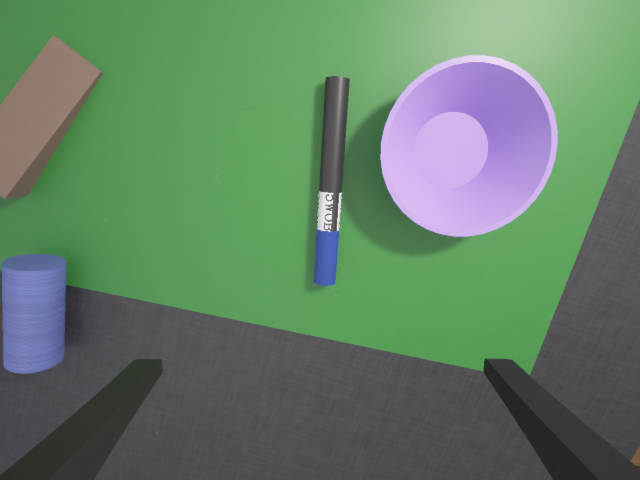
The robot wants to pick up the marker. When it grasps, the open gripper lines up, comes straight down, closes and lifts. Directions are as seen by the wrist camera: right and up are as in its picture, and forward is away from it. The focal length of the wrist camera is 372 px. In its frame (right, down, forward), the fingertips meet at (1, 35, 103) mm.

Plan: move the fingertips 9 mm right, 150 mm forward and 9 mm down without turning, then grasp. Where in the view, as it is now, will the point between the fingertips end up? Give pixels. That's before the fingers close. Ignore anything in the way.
(334, 303)

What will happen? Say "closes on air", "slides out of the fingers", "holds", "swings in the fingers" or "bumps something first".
closes on air

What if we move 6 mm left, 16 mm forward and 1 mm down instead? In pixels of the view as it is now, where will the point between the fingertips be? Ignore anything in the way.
(305, 349)

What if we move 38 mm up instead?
(322, 226)

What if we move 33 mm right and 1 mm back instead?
(442, 366)

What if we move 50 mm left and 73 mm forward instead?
(215, 312)

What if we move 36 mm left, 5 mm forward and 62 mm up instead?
(198, 144)

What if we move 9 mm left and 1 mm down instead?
(289, 367)

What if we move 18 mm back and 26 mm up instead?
(323, 279)
